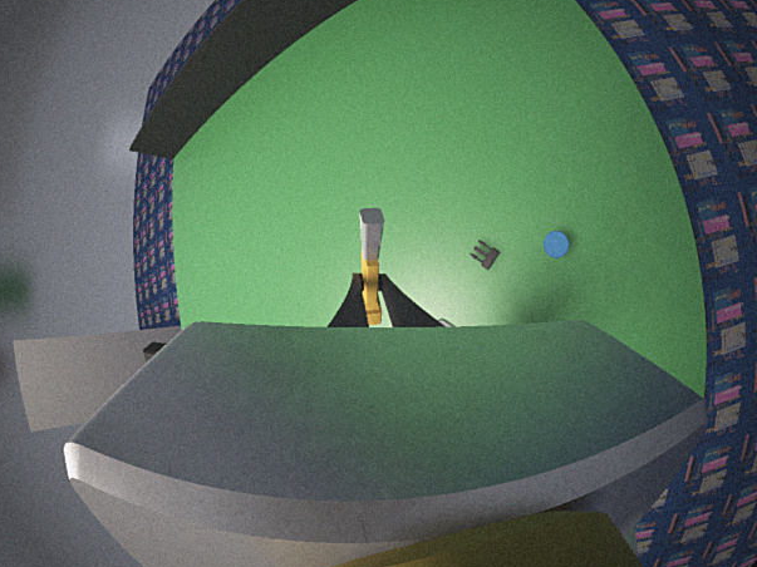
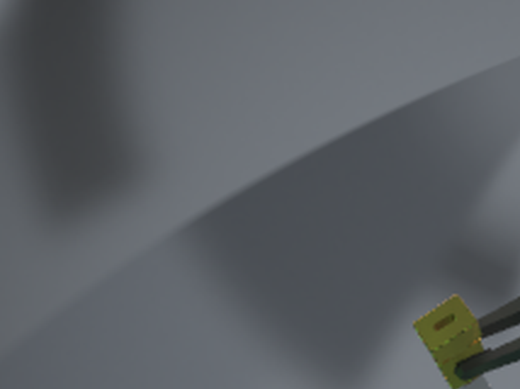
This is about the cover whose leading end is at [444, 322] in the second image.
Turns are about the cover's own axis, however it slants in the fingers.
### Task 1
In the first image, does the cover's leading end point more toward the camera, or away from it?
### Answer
Away

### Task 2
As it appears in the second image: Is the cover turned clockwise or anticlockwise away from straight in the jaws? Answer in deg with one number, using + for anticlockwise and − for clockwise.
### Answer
-6.2
